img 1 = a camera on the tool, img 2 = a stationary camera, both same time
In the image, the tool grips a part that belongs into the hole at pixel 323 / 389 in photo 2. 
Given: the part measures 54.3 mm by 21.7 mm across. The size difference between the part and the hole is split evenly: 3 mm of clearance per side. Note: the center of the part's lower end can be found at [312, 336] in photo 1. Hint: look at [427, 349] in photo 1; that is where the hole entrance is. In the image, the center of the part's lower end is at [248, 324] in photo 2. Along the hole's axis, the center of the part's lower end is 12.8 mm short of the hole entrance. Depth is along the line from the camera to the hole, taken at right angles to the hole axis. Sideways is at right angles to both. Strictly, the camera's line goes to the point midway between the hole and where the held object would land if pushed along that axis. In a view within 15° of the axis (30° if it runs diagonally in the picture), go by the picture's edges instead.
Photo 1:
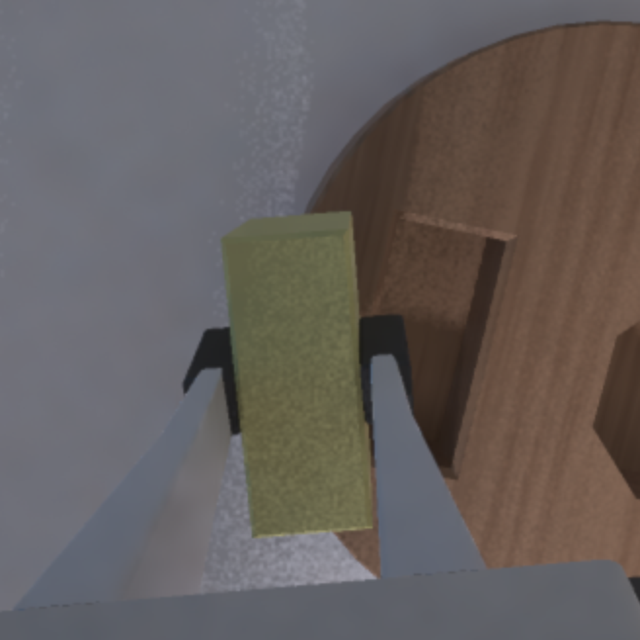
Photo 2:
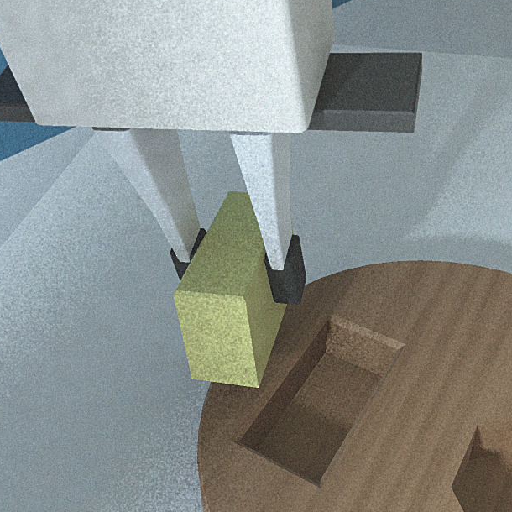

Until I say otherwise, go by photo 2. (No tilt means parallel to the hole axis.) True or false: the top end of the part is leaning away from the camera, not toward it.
True

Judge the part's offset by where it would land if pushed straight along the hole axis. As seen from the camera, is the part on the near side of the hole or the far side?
far

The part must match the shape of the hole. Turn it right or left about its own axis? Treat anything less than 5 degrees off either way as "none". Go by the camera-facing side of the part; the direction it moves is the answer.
Left

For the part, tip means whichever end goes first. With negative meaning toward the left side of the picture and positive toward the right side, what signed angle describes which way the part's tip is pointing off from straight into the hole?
+5°

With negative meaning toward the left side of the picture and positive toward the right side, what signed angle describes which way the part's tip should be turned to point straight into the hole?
-5°
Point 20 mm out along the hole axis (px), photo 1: [444, 376]
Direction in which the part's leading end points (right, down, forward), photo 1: [-0.03, -0.14, 0.99]
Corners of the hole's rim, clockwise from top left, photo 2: [327, 316], [398, 345], [318, 480], [238, 438]
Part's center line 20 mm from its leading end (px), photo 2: [241, 279]
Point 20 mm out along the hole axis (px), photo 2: [325, 347]
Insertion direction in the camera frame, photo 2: [0.03, 0.81, 0.58]
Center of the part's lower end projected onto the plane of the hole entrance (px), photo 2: [249, 350]
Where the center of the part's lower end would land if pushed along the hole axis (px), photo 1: [310, 321]

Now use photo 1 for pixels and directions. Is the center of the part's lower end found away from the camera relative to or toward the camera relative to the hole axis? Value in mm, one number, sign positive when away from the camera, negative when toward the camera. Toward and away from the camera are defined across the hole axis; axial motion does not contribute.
-17.9
